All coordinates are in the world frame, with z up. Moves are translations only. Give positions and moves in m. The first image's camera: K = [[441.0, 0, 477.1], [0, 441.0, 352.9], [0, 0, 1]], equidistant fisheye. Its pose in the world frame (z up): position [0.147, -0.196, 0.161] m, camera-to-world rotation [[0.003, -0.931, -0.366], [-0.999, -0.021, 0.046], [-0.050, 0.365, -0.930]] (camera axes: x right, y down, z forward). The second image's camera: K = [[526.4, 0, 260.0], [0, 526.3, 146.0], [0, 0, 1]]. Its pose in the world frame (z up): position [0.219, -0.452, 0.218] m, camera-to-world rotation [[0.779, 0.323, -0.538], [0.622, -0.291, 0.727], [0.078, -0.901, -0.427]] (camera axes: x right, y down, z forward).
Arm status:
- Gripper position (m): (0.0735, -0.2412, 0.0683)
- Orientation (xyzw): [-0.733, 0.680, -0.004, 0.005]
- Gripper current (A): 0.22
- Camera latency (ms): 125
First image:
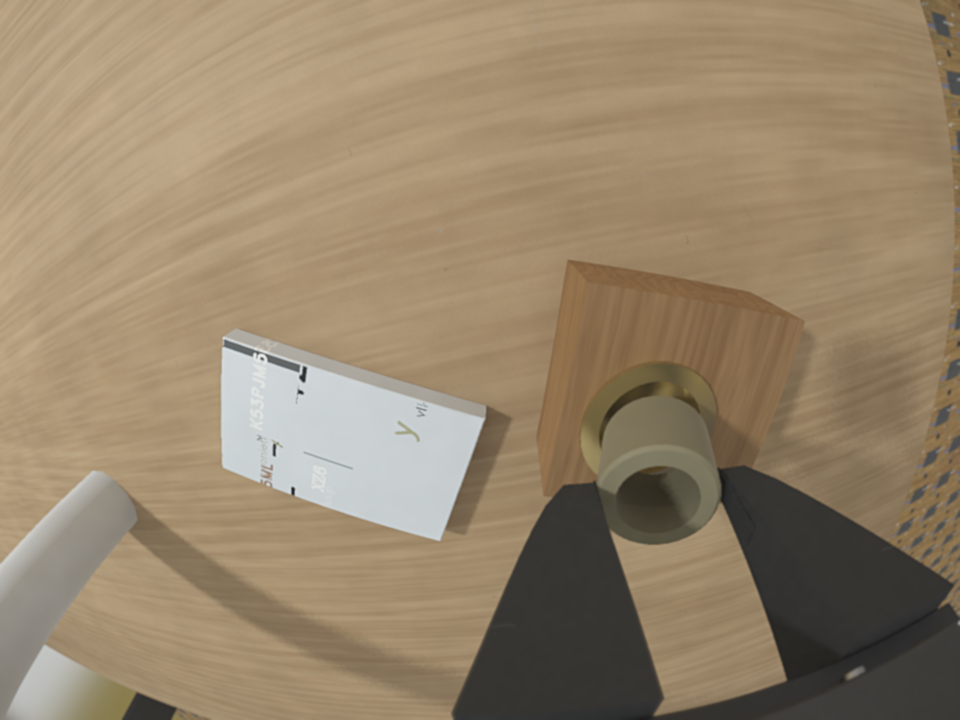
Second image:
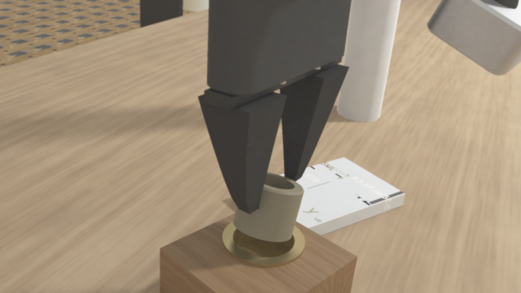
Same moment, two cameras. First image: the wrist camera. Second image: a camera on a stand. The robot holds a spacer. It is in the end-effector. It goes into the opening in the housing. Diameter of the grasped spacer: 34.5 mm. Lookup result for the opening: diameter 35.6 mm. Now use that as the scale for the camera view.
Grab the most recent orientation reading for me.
[-0.733, 0.680, -0.004, 0.005]
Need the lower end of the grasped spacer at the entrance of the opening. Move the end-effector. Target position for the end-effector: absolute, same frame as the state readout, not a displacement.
(0.0751, -0.2412, 0.0623)
